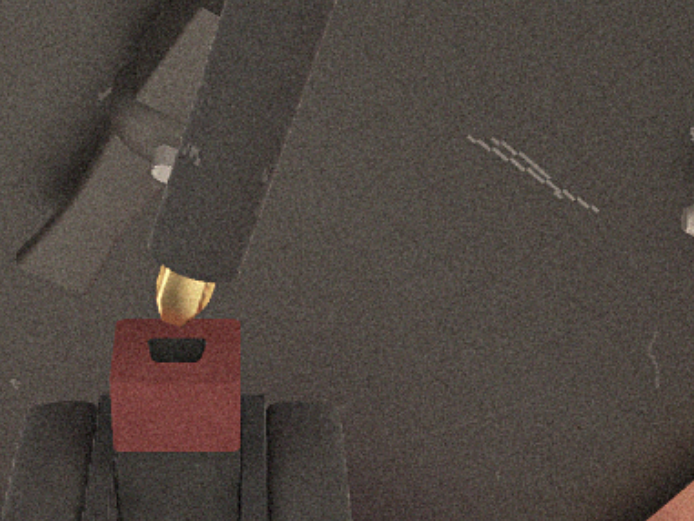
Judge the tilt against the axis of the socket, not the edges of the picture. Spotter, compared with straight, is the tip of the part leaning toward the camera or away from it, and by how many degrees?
Toward the camera, 3°
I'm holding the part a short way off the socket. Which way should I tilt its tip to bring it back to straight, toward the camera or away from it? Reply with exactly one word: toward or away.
away
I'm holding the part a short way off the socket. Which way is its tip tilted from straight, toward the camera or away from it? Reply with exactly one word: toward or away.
toward
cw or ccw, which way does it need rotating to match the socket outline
ccw
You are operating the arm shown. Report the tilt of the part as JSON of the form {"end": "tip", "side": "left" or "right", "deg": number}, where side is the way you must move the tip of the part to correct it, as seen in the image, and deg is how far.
{"end": "tip", "side": "right", "deg": 17}
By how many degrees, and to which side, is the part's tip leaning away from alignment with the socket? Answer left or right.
17 degrees, left
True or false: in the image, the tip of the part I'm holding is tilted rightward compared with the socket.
False
